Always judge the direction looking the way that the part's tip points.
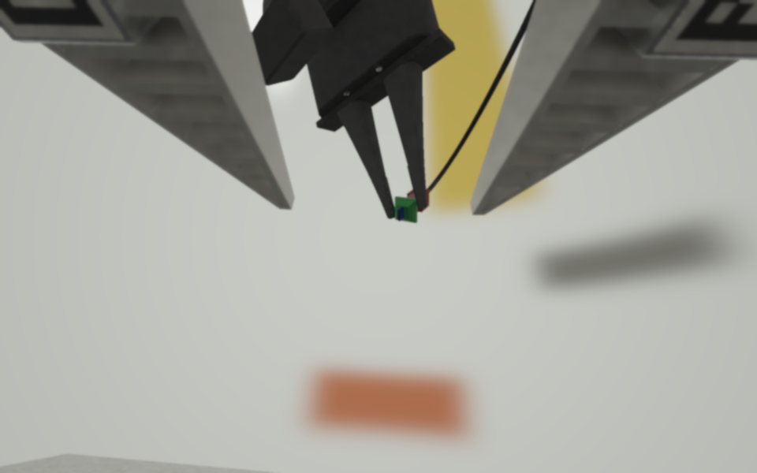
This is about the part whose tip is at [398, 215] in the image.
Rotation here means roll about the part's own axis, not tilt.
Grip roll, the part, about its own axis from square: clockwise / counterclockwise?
counterclockwise
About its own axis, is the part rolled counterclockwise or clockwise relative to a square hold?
counterclockwise
